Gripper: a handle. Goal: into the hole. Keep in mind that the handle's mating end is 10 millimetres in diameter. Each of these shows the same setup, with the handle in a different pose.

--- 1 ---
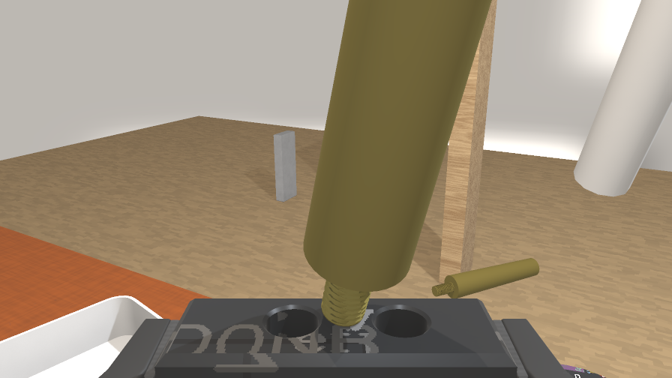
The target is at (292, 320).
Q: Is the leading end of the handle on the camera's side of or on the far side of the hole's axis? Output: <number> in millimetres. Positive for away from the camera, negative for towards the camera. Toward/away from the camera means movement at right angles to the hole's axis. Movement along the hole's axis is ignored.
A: 1.0
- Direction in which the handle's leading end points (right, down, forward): [-0.15, 0.80, 0.58]

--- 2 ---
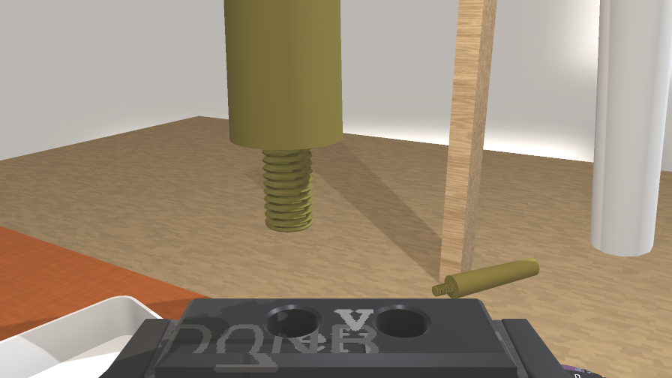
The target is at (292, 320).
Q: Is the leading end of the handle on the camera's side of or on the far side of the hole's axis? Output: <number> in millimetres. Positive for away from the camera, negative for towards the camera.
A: 0.0
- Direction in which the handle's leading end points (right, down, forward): [0.00, 0.95, 0.30]

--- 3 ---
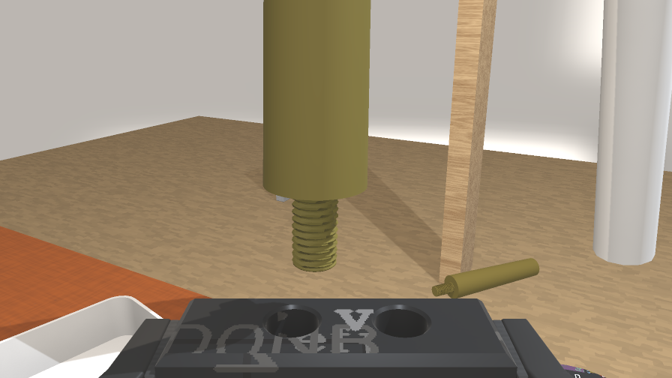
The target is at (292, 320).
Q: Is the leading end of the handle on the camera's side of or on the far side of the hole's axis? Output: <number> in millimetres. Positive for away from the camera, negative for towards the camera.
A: 4.1
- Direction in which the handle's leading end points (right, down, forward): [-0.02, 0.96, 0.29]

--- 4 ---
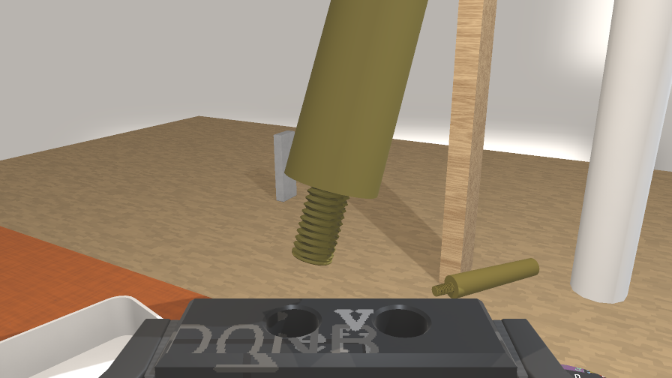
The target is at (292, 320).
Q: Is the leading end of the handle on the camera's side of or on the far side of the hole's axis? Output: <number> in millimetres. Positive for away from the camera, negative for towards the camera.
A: 10.1
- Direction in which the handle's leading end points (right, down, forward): [-0.25, 0.95, 0.17]

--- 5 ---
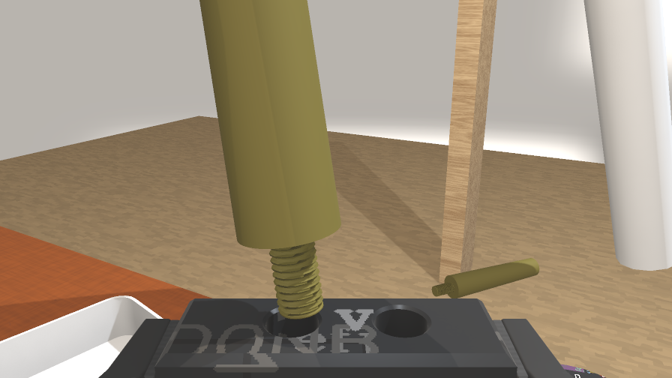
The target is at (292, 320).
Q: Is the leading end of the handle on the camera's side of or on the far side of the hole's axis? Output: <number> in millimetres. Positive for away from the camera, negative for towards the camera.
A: -0.6
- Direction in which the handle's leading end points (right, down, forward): [0.13, 0.97, 0.23]

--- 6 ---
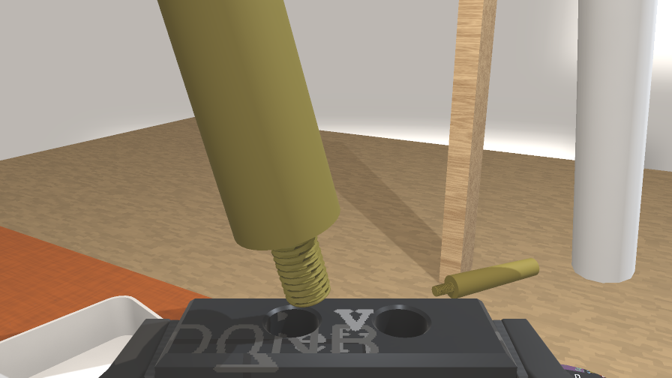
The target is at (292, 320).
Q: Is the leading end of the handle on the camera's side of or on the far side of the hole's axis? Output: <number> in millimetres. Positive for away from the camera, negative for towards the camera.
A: -0.8
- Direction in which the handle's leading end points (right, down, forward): [0.22, 0.89, 0.40]

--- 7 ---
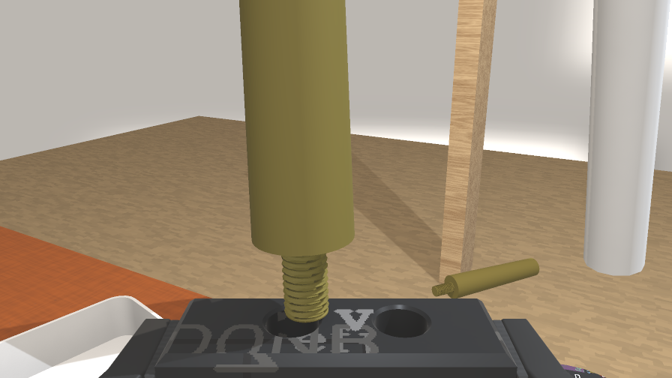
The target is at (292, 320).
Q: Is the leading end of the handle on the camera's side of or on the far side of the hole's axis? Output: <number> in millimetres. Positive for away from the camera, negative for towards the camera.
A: 1.8
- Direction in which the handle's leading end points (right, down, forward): [0.03, 0.96, 0.27]

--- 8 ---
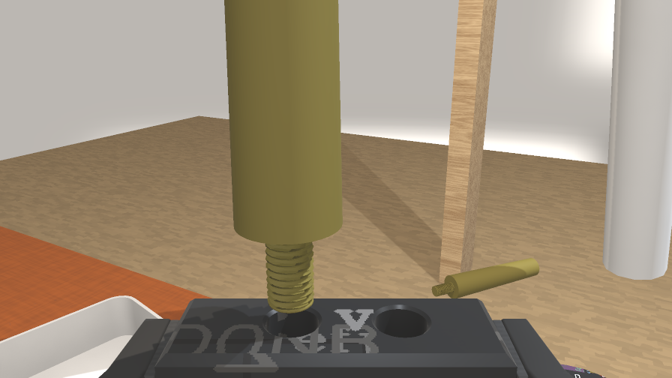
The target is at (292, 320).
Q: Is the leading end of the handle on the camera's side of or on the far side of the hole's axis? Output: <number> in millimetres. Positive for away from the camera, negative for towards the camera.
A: -1.6
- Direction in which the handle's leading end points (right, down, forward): [0.00, 0.95, 0.30]
